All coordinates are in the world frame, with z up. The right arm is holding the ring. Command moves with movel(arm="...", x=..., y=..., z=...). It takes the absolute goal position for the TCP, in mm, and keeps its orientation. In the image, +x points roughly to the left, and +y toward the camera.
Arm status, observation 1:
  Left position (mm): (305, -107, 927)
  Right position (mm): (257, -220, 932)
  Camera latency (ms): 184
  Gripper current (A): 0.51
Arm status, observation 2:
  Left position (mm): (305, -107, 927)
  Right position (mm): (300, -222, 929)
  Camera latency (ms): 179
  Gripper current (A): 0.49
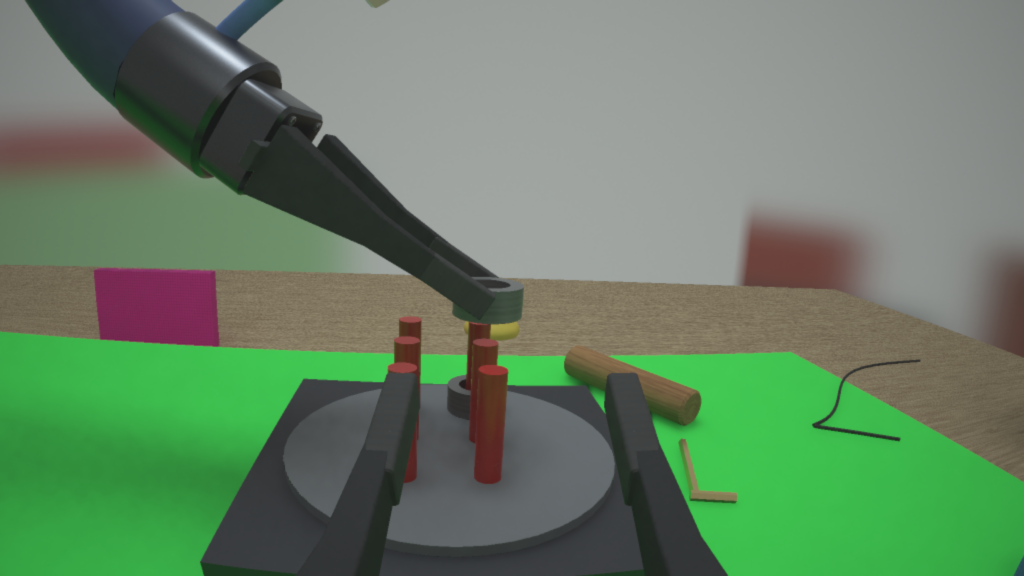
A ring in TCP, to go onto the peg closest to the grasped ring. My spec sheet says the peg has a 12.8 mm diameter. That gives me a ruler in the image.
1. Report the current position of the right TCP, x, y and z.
(300, -222, 929)
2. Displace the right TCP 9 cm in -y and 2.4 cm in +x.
movel(arm="right", x=324, y=-312, z=929)
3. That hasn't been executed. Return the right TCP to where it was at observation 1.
movel(arm="right", x=257, y=-220, z=932)
